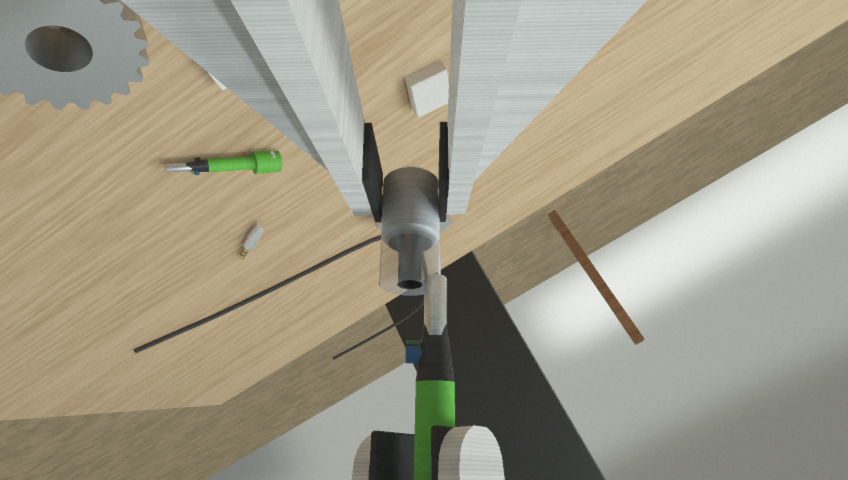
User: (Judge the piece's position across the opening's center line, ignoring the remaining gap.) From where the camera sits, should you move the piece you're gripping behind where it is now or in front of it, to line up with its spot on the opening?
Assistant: Behind
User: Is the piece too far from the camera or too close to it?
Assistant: Too close to the camera, by 4.4 mm.
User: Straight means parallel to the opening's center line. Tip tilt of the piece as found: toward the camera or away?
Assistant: As found, the tip is tilted 5° toward the camera.
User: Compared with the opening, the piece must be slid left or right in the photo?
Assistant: Left
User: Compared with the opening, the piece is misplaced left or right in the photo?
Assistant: Right
